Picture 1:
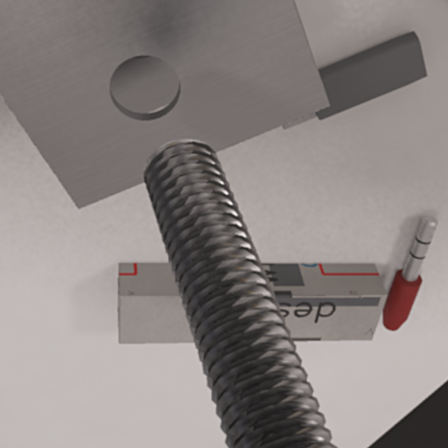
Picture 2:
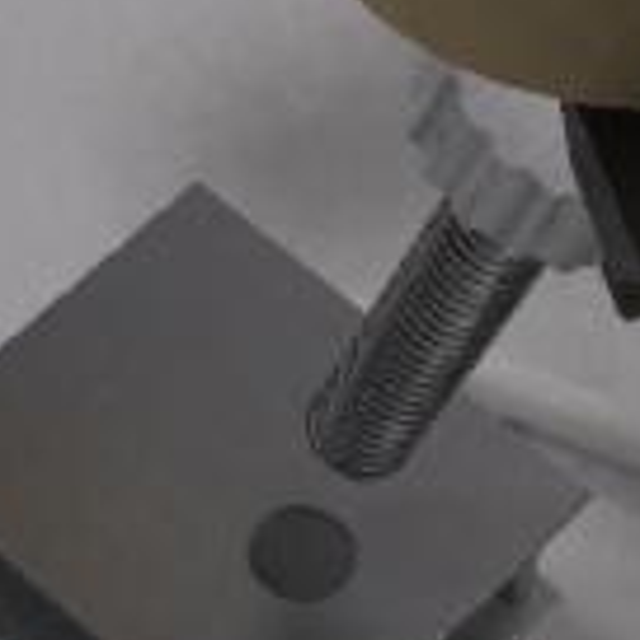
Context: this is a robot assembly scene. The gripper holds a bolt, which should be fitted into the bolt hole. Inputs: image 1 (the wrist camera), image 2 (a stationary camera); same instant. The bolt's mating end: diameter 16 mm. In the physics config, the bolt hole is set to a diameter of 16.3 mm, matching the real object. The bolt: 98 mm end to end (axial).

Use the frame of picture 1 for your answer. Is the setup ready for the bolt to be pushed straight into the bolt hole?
No. Swing the bolt's rear end 8.4° left and 8.8° closer to the camera, pivoting on its tip. Shift the bolt 5.4 mm left and 0.9 mm closer to the camera. Then guide it straight in.
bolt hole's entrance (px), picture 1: [145, 89]
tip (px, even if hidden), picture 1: [180, 167]
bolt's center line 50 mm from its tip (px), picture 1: [253, 369]
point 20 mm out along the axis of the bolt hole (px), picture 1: [149, 135]
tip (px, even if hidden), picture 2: [356, 435]
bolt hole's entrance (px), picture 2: [302, 553]
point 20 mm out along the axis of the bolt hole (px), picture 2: [312, 486]
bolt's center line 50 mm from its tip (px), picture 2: [471, 265]
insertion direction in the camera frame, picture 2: [0.02, 0.53, 0.85]
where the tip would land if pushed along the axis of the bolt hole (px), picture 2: [337, 543]
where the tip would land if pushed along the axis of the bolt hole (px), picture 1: [169, 90]
